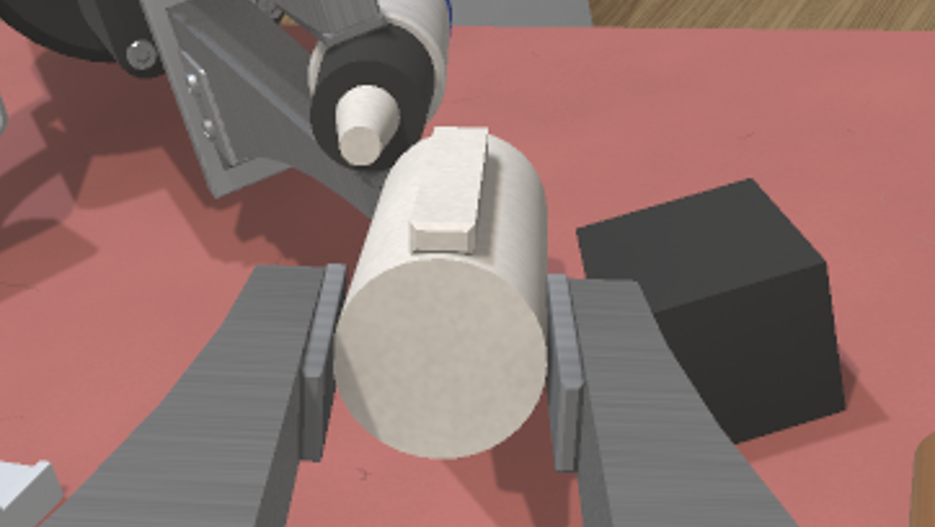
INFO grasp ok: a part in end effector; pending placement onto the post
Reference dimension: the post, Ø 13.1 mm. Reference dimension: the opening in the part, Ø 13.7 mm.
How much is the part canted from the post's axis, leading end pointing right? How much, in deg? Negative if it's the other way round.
2.6
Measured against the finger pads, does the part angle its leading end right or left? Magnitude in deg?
2.6 degrees right
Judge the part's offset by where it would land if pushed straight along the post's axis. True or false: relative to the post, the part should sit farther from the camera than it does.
False
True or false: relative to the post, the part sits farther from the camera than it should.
True
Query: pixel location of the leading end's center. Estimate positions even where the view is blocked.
[463, 209]
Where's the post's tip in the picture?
[360, 146]
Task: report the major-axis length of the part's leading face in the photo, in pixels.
166
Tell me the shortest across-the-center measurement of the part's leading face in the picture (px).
157
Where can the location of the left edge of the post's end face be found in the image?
[339, 143]
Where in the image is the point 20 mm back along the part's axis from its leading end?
[451, 283]
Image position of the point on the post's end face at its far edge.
[358, 165]
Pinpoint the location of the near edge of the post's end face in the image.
[362, 126]
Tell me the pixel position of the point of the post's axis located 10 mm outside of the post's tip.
[352, 176]
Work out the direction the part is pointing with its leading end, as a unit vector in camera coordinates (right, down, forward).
[0.05, -0.26, 0.97]
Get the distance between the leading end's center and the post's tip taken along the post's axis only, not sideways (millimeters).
1.9
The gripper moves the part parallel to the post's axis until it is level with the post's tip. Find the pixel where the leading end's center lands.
[463, 203]
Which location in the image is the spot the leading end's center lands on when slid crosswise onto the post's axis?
[358, 151]
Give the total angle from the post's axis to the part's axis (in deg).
2.6
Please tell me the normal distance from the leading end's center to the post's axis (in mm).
11.4
